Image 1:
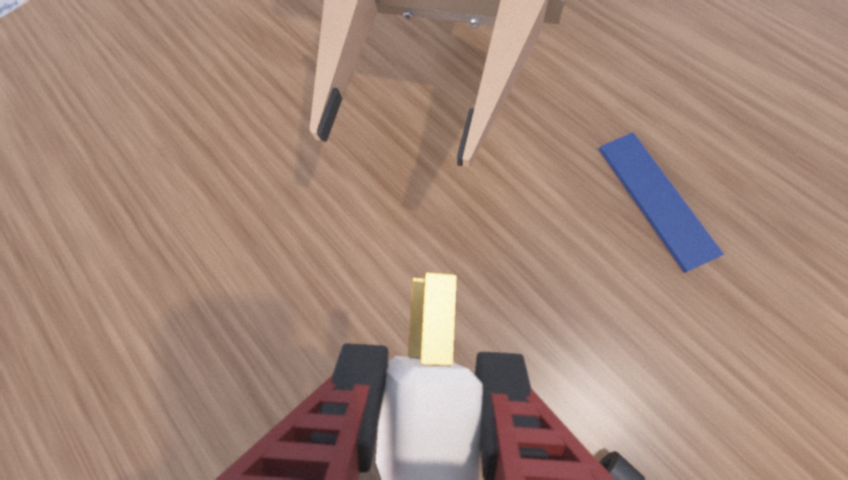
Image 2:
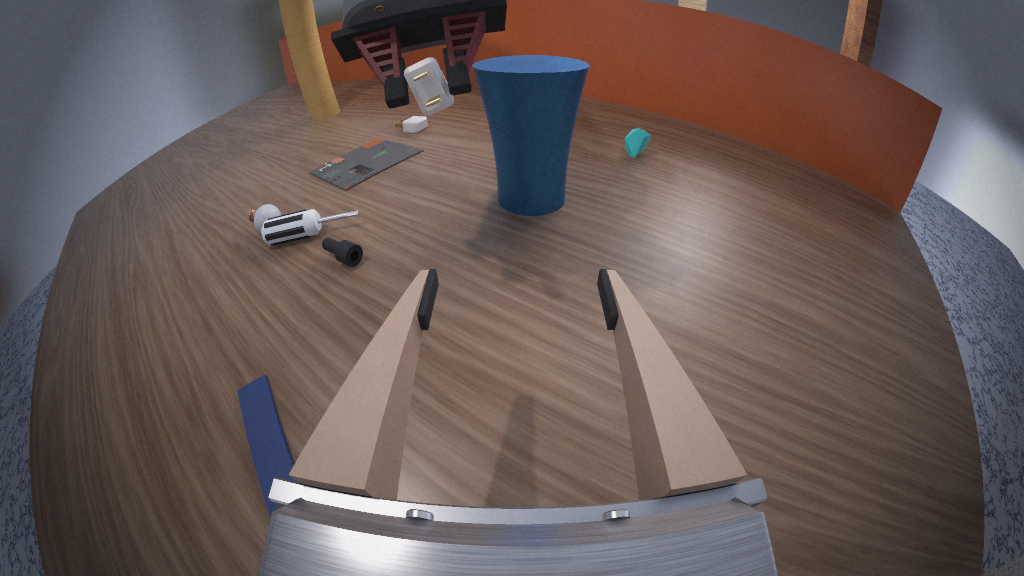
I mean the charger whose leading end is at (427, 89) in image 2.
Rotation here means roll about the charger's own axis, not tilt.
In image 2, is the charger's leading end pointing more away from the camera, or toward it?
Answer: Toward
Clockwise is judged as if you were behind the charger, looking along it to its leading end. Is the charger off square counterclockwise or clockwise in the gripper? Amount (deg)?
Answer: Clockwise, 15 deg
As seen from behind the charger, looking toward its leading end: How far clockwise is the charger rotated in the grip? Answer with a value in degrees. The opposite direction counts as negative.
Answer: +15
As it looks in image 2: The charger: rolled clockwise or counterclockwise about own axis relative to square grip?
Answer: Counterclockwise
